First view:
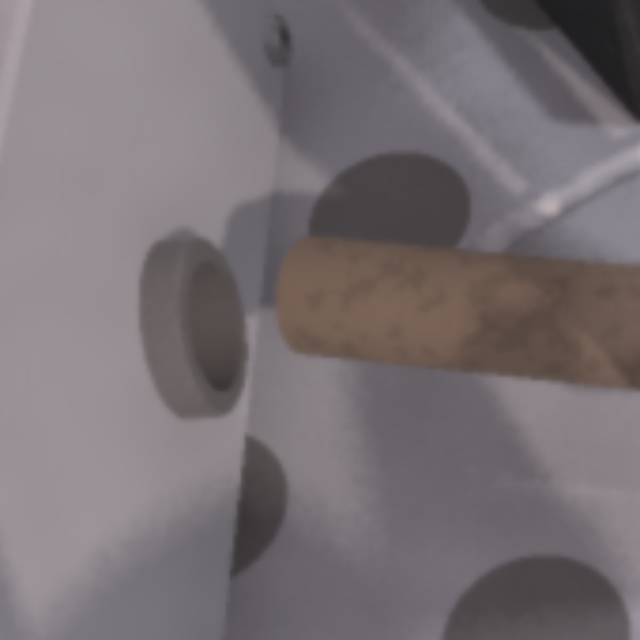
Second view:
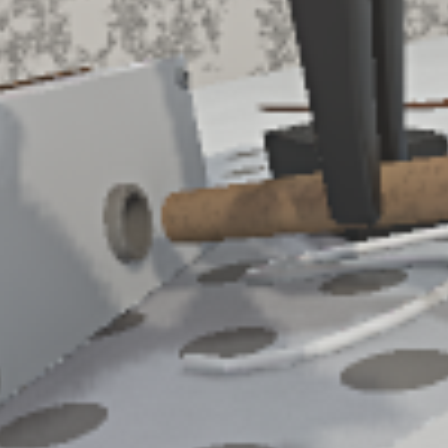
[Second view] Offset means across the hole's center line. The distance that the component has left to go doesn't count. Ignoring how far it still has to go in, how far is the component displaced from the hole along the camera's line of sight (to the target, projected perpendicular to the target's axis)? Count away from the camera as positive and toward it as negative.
+3 mm
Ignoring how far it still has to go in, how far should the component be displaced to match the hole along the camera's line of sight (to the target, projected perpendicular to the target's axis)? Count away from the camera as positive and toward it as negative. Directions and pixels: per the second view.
-3 mm
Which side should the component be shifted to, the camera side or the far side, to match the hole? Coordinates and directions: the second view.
The camera side, 3 mm.
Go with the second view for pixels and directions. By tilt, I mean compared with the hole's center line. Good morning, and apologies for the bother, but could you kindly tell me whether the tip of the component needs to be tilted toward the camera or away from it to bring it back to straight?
Toward
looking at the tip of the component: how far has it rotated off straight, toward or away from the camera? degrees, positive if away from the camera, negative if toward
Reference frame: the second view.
+15°
